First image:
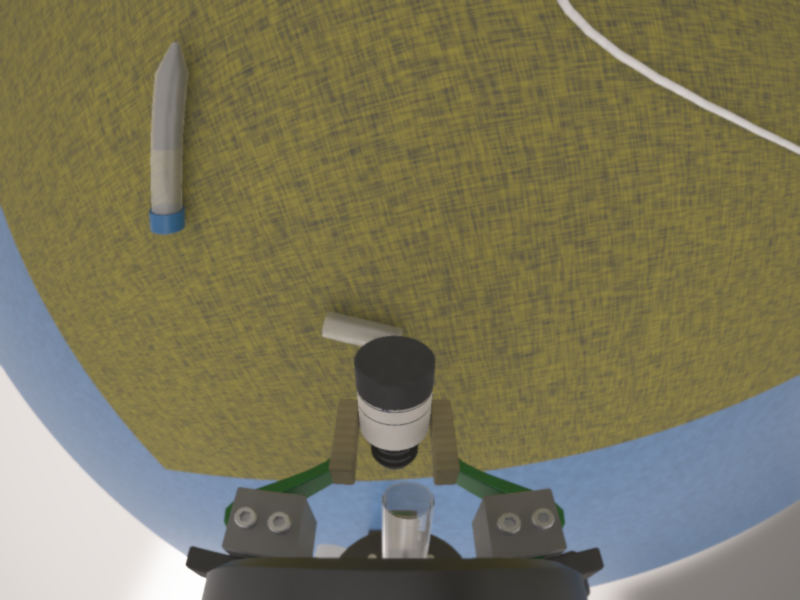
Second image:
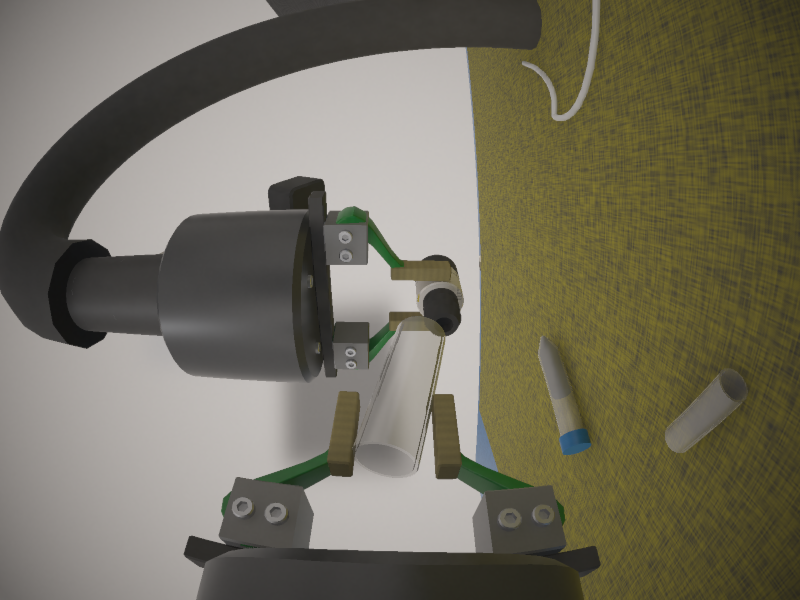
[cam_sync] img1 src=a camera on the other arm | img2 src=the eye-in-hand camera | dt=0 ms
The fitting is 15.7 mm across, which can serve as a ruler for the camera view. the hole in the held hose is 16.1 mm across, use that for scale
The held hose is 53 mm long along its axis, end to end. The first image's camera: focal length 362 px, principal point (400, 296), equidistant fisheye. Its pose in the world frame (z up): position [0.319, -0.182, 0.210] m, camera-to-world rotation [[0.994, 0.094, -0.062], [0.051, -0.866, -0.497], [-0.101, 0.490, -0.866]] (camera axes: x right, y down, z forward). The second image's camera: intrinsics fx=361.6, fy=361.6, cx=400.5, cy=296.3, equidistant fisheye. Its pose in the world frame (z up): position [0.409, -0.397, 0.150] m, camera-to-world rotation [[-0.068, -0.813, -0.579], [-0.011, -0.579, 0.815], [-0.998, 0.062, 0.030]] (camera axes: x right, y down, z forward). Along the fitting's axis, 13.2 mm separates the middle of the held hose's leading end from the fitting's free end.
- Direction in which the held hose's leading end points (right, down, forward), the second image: [0.22, -0.54, 0.81]
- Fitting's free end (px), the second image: (443, 325)
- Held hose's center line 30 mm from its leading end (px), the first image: (405, 545)
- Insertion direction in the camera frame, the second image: [0.01, -0.55, 0.84]
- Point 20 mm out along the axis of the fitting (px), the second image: (448, 358)
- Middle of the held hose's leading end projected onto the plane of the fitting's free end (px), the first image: (409, 479)
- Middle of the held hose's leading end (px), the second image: (420, 335)
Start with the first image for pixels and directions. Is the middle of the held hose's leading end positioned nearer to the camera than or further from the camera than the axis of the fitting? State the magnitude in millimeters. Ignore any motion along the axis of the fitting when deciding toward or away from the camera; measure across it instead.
Nearer, 9.9 mm
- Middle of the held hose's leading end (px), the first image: (408, 499)
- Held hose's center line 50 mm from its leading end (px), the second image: (387, 451)
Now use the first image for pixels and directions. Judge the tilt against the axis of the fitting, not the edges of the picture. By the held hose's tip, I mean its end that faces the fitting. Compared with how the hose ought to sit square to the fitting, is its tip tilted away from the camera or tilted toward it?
Away from the camera
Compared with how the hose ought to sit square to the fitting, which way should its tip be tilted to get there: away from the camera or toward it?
Toward it
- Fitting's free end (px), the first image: (394, 455)
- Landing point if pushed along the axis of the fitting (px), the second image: (419, 314)
